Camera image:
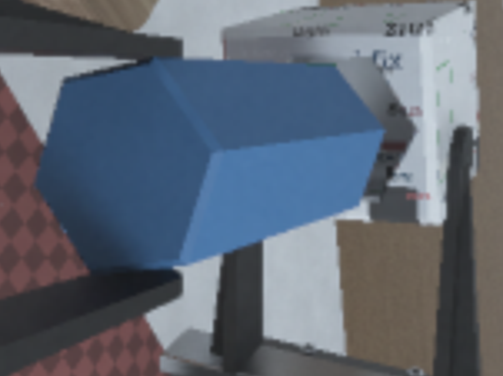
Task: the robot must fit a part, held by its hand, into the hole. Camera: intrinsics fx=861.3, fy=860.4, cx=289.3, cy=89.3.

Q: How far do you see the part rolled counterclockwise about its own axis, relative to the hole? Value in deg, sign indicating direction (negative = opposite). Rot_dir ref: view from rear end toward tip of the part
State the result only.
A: 10
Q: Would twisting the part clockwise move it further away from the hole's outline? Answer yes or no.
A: No
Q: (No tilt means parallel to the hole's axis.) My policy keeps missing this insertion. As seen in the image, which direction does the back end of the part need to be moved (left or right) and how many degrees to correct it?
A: Right, 4 degrees
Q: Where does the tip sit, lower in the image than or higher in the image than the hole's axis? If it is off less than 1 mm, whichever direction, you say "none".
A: Lower
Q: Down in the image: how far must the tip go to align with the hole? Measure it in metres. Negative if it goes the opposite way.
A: -0.0028
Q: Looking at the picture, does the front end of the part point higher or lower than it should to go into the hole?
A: lower
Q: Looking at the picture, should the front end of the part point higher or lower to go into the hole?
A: higher
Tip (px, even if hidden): [311, 141]
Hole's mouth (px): [334, 128]
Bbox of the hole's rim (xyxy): [264, 57, 410, 197]
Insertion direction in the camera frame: [0.38, -0.19, 0.90]
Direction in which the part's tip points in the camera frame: [0.44, 0.00, 0.90]
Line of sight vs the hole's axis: 24 degrees
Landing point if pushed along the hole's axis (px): [318, 137]
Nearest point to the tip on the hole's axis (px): [328, 132]
